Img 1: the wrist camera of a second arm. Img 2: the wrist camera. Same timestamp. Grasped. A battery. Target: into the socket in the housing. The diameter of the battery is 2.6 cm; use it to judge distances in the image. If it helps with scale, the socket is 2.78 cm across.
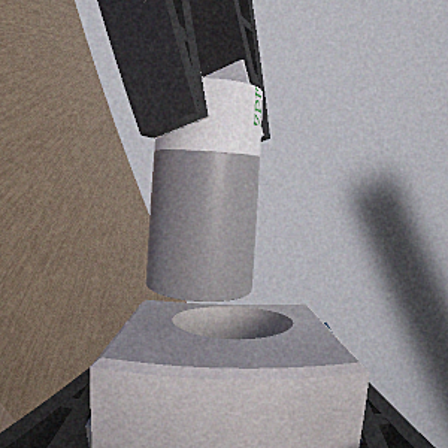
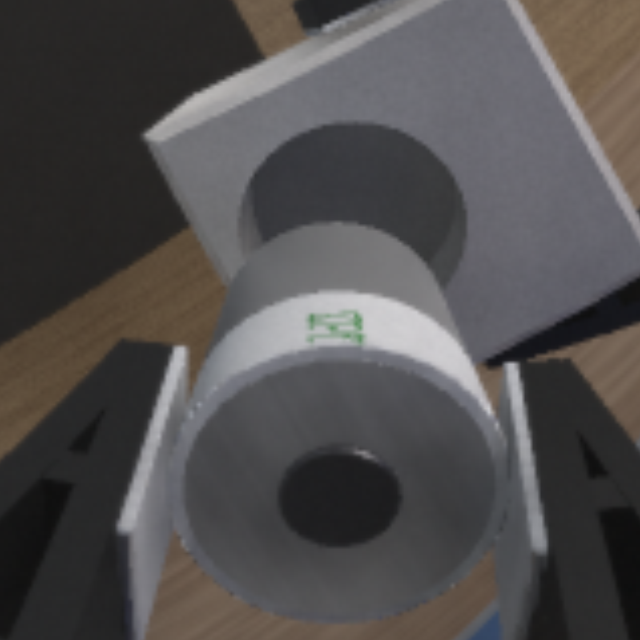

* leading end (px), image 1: [198, 287]
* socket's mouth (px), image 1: [232, 320]
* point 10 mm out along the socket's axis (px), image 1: [234, 280]
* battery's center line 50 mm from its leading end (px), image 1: [211, 89]
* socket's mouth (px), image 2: [352, 229]
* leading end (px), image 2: [333, 323]
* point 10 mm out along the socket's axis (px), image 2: [351, 249]
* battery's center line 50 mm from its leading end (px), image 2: [339, 493]
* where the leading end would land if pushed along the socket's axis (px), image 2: [335, 307]
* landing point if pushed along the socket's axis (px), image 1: [197, 312]

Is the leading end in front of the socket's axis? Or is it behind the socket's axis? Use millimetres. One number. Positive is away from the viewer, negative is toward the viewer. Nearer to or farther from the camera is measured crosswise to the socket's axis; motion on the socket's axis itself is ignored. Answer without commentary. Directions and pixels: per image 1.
6.6

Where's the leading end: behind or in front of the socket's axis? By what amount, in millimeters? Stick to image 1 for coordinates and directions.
behind, 6.6 mm

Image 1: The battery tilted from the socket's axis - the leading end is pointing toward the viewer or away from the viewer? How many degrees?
away, 3 degrees

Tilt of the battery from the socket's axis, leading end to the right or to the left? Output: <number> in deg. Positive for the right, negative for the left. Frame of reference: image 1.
-1

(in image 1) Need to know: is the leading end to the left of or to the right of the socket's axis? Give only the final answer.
left

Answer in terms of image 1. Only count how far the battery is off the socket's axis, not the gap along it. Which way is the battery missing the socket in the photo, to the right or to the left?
It's missing it to the left.

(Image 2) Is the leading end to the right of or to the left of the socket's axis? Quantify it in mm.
left, 1.2 mm

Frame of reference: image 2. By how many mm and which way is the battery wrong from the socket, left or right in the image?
1.2 mm left
